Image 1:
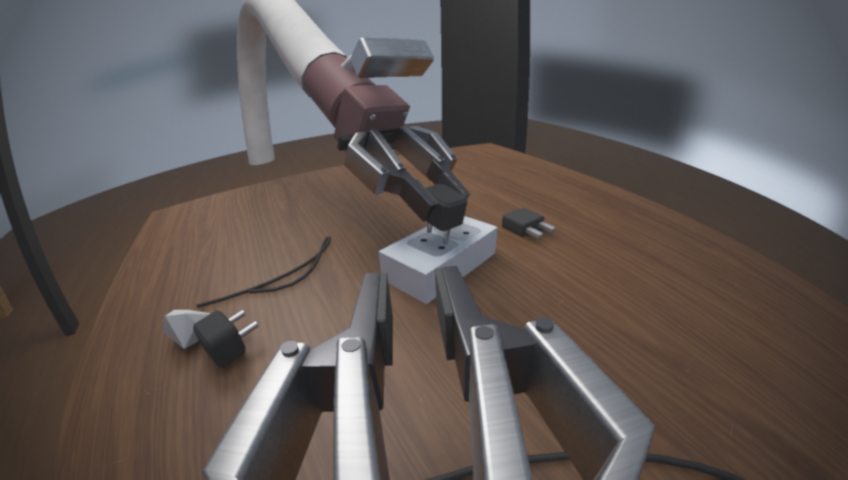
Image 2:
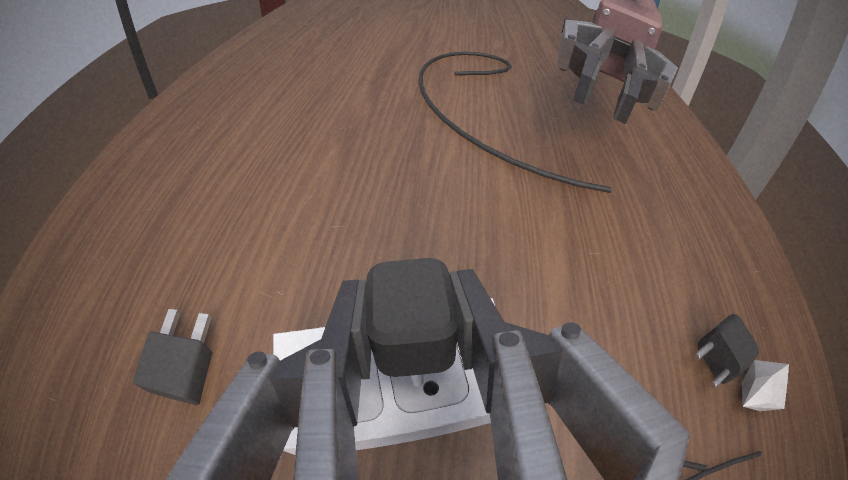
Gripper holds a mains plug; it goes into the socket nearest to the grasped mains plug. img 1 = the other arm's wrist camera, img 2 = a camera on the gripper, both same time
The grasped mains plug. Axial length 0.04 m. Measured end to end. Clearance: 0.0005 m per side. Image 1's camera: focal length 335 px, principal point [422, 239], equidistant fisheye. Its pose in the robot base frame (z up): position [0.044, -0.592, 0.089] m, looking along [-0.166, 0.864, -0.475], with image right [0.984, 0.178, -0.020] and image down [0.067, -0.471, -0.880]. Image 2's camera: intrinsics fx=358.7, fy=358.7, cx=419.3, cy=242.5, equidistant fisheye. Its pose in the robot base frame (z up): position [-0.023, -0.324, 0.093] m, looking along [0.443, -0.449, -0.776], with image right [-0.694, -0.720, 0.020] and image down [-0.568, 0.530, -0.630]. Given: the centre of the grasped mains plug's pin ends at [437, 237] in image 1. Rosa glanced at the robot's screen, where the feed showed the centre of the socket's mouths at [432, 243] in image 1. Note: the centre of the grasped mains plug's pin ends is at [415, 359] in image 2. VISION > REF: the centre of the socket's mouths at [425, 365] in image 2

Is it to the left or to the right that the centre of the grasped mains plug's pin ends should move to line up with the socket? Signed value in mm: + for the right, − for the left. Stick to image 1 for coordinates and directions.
-3.6
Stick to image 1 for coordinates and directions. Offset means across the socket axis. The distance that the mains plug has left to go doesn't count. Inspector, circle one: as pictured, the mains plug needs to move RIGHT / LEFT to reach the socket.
Left
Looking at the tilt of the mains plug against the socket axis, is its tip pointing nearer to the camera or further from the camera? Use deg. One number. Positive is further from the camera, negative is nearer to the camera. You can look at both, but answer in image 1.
5
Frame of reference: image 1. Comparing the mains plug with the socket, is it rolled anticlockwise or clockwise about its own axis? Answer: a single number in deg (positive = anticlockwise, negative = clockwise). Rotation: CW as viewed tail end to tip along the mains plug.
-7
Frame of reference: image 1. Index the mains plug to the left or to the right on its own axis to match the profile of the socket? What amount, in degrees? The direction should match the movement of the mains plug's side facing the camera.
7° right
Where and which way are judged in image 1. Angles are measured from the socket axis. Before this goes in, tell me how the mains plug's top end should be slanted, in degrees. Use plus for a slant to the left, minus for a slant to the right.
+8°
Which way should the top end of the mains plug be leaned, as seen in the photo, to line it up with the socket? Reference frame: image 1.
Left
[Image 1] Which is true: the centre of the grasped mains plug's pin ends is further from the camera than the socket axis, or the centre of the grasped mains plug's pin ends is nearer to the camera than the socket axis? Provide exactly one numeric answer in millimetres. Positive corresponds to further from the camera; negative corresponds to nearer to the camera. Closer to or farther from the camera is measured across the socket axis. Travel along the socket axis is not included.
1.8
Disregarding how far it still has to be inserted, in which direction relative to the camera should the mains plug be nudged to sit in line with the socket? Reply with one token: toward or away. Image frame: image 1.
toward
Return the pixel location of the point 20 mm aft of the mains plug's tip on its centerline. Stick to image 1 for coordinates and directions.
[440, 215]
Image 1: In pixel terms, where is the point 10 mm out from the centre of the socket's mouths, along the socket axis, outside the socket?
[432, 232]
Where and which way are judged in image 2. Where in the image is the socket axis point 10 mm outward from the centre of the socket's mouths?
[426, 356]
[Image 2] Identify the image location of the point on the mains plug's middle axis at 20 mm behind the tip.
[412, 330]
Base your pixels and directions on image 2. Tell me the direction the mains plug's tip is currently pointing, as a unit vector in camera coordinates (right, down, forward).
[0.04, 0.74, 0.67]
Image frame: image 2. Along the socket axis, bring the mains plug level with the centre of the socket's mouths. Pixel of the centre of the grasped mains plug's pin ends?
[415, 363]
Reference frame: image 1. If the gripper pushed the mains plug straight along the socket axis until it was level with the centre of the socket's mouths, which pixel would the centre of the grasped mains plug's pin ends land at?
[437, 242]
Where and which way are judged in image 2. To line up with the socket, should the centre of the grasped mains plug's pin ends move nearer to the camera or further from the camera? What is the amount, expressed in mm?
0.5 mm nearer
